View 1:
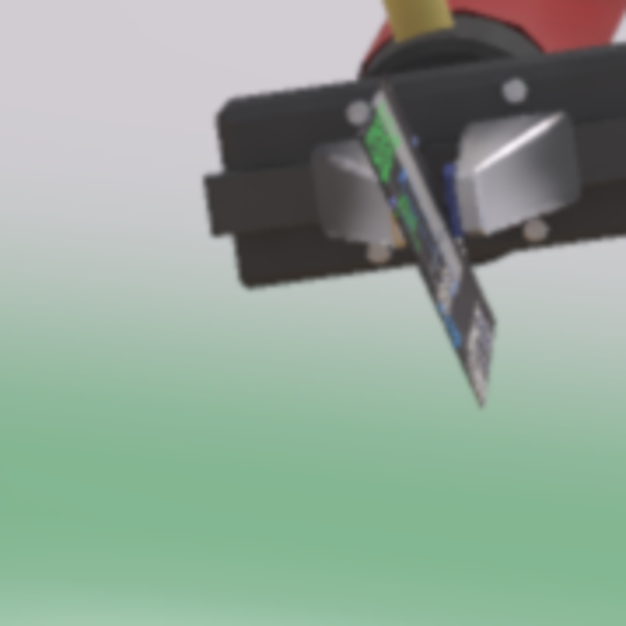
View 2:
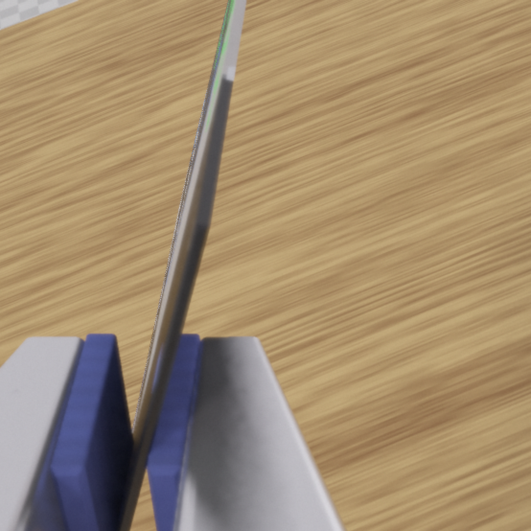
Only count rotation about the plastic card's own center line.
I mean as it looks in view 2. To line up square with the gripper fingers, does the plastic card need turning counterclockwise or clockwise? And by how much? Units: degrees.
15.8 deg counterclockwise
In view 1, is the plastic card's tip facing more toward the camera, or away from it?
Toward
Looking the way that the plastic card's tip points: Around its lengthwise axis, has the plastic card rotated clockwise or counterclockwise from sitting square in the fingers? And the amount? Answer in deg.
15.8 deg clockwise
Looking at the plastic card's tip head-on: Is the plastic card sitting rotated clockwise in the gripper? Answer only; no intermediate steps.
No
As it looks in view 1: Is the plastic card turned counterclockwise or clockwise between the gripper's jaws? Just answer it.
Counterclockwise
